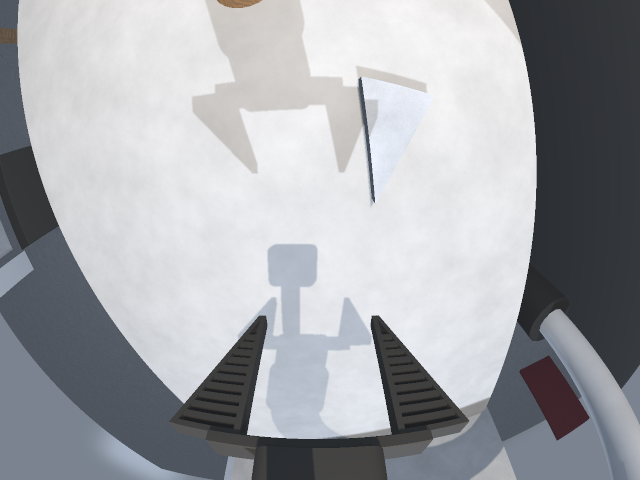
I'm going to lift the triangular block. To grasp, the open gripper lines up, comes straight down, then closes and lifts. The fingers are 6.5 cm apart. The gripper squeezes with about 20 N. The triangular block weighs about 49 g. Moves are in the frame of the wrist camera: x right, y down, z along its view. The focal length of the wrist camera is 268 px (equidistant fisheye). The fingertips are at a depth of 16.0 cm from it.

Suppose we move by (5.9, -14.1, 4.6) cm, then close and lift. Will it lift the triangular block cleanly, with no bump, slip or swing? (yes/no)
yes
